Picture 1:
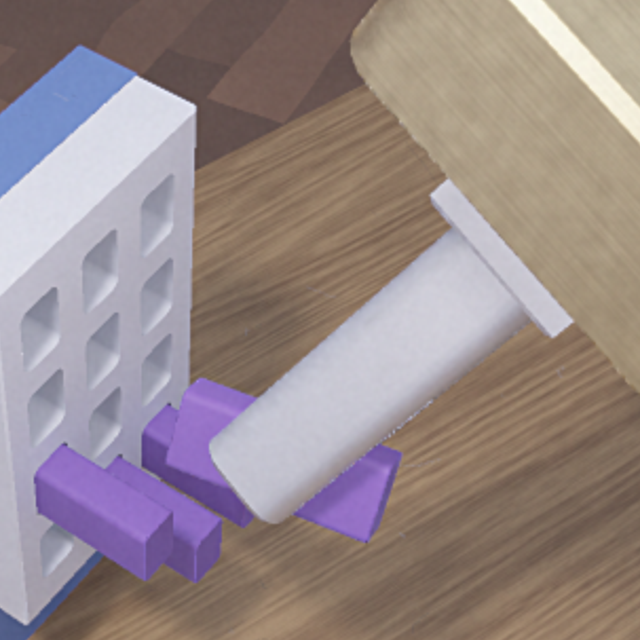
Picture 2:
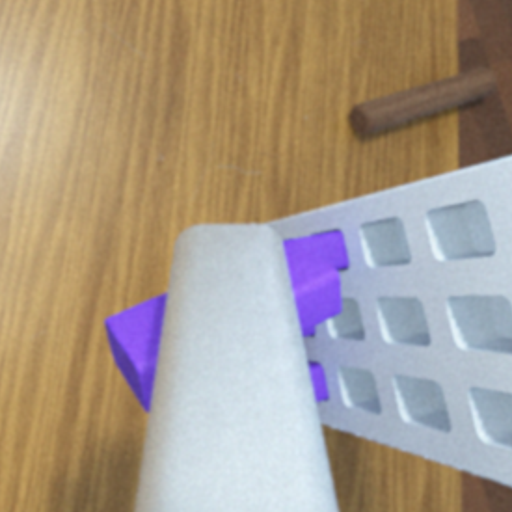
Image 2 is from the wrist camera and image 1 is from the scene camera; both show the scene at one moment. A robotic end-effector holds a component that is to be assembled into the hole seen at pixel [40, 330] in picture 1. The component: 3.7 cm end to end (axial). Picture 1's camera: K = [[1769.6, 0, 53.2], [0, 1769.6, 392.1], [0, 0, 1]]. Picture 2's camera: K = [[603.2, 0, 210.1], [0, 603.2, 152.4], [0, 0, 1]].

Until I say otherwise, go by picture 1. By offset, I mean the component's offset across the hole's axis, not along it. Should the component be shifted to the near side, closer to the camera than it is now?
Yes

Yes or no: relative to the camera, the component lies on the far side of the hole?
Yes

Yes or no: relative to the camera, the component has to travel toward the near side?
Yes

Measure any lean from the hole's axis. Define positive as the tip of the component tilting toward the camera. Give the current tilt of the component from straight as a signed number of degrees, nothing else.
7

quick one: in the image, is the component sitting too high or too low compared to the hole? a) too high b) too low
b

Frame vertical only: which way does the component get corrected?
Toward the top

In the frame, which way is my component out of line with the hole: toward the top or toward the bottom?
bottom

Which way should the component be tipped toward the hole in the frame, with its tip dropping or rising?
rising
